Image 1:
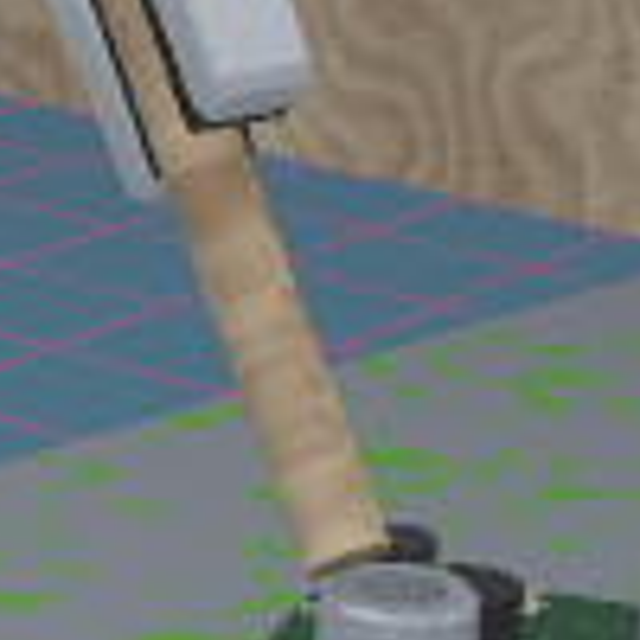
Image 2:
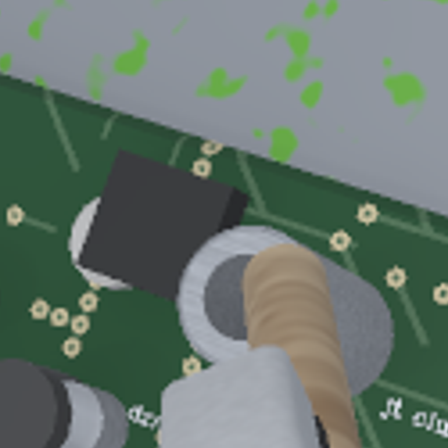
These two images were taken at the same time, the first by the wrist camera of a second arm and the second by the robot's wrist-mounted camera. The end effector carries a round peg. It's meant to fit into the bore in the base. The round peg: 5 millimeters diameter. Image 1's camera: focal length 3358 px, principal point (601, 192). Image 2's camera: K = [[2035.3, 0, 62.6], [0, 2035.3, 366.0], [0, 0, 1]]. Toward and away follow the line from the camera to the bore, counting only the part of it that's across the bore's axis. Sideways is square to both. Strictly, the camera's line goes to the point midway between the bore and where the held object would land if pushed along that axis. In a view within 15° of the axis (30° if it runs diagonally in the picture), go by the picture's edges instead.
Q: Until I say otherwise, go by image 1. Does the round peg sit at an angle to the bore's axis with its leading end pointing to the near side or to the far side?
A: Near side

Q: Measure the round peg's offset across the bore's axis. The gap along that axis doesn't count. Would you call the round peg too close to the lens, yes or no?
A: Yes

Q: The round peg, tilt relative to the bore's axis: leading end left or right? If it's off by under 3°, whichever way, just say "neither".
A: Right
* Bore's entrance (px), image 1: (400, 588)
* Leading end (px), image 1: (348, 561)
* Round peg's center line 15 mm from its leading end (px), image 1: (259, 313)
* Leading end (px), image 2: (284, 283)
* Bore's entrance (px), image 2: (244, 296)
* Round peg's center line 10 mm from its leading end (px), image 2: (295, 354)
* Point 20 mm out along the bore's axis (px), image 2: (111, 234)
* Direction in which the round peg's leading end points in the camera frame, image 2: [0.04, -0.43, 0.90]
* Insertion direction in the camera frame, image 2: [0.42, 0.13, 0.90]
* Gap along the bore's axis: 1.7 mm
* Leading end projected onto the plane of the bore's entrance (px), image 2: (293, 287)
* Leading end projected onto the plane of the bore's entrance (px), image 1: (346, 589)

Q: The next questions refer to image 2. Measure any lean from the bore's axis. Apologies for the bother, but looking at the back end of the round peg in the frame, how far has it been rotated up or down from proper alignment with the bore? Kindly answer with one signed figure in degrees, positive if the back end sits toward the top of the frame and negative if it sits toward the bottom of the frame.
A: -19°

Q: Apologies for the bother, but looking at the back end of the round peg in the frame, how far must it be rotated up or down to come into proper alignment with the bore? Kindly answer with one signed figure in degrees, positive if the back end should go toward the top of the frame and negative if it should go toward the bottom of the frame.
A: +19°
